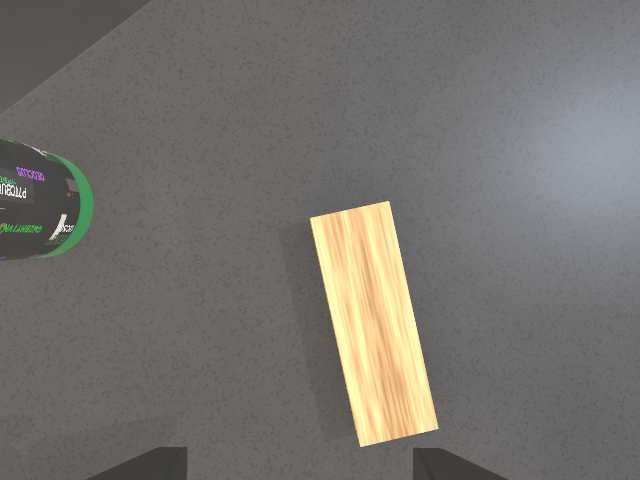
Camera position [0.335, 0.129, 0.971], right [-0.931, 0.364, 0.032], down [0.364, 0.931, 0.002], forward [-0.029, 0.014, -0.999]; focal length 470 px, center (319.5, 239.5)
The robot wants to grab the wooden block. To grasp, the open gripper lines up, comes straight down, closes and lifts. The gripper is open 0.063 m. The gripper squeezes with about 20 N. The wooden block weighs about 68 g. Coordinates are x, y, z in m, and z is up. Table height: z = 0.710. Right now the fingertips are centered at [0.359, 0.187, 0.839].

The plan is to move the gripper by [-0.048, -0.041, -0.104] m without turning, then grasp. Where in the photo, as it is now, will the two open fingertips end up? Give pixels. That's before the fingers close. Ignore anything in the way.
[299, 251] and [424, 253]

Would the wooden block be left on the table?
Yes
